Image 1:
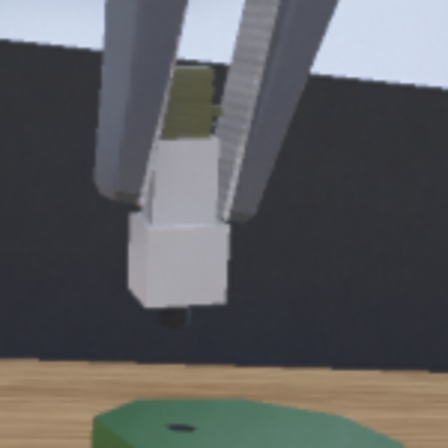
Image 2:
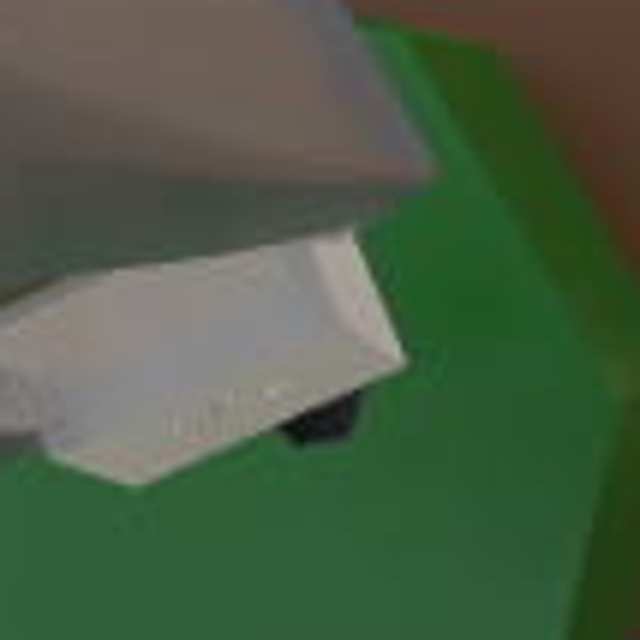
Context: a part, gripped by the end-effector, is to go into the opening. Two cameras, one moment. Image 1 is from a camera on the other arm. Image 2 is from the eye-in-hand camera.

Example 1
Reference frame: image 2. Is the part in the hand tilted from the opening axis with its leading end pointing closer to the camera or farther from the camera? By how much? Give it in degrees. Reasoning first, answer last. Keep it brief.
Leading end at [250, 324]
10 mm back along its center line: [192, 292]
If it were straight, that would be at [184, 336]
The difference has a component of 16.2 px closer to the camera
At about 22.06 px/mm, that's 16.2 / 22.06 = 0.7 mm
Its tail end leans asin(0.7 / 10) = 4° that way, so its leading end points farther from the camera
Answer: farther, 4°

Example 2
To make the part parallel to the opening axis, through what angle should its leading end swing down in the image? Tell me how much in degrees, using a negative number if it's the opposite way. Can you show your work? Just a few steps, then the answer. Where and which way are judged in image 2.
Leading end at [250, 324]
10 mm back along its center line: [192, 292]
If it were straight, that would be at [184, 336]
The difference has a component of 40.5 px up in the image
At about 23.1 px/mm, that's 40.5 / 23.1 = 1.8 mm
Its tail end leans asin(1.8 / 10) = 10° that way, so its leading end points down in the image
Answer: -10

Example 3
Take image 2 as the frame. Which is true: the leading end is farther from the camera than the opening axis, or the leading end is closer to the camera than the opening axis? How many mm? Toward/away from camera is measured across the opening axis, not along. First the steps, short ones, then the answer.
Image 2: leading end at [250, 324], opening at [312, 393]
Image 1: leading end at [175, 323], opening at [181, 427]
Let g be the gap along the axis, d the offset away from image 2's camera, and s the offset downward in image 2
s ≈ -3.9 mm
In image 2 it looks 2.0 mm out along the axis: 0.28 g + 0.96 d + 0.04 s = 2.0
In image 1 it looks 17.4 mm out along the axis: 0.97 g + 0.02 d + 0.23 s = 17.4
Solving: g = 18.9 mm, d = -3.3 mm
Answer: closer, 3.3 mm

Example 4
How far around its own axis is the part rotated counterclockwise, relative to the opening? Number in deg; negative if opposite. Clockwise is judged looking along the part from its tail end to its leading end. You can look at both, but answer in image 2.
16

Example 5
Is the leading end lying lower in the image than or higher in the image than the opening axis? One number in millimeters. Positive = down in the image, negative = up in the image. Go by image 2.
-3.9
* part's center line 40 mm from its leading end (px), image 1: [183, 75]
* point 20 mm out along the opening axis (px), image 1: [192, 315]
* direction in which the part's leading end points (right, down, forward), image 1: [-0.01, 0.91, 0.42]
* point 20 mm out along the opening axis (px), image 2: [195, 424]
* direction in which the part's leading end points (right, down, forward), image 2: [0.19, 0.13, 0.97]
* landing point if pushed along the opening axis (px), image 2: [355, 305]
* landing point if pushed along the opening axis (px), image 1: [164, 431]
